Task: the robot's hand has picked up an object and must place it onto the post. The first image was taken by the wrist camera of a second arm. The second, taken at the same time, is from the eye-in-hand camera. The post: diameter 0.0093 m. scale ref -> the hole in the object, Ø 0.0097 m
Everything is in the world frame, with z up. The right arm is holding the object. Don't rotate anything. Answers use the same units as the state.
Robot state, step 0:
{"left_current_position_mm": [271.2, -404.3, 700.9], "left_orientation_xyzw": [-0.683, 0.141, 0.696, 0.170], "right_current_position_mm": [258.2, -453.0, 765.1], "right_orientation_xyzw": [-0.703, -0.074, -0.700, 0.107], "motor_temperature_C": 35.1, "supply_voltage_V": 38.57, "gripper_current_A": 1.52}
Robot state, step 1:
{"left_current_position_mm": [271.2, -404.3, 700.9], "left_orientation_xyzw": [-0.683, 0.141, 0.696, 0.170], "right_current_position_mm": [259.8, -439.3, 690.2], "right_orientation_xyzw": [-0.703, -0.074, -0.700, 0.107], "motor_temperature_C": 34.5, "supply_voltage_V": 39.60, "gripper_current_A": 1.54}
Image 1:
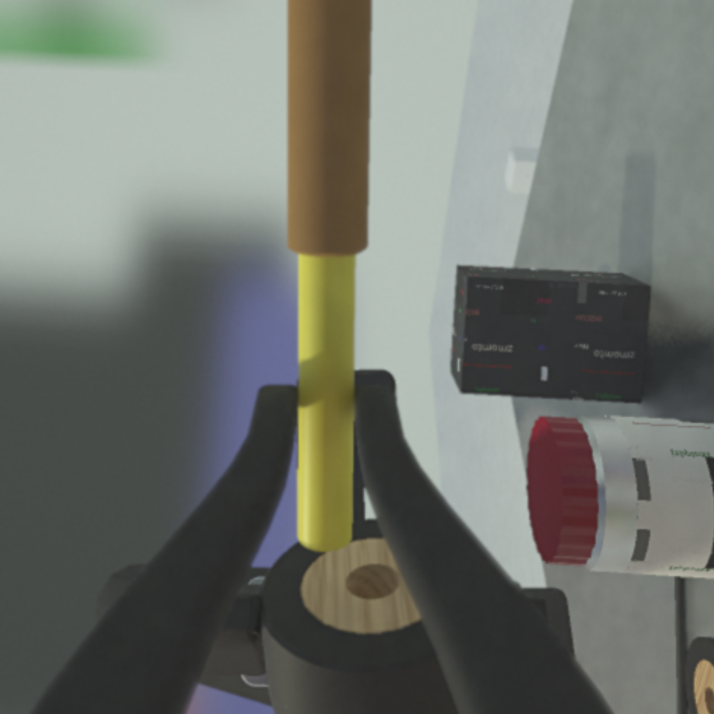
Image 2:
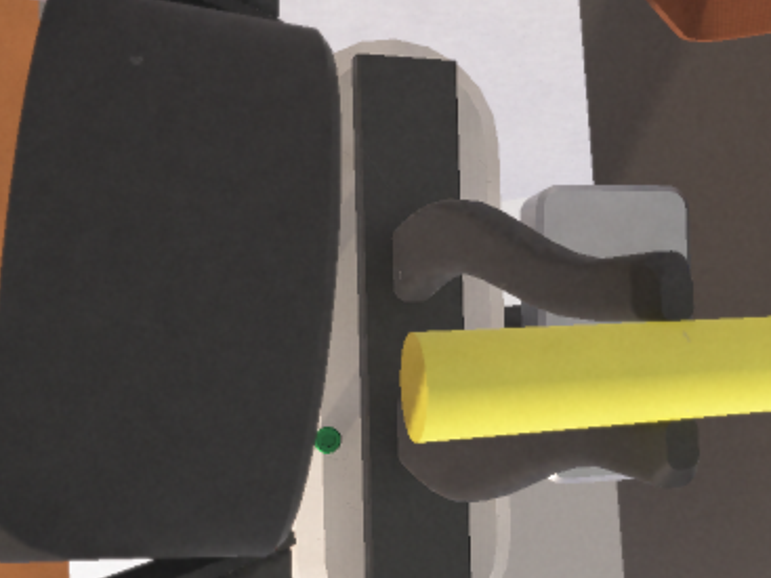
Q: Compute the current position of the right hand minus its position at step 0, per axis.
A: [1.6, 13.7, -74.9]
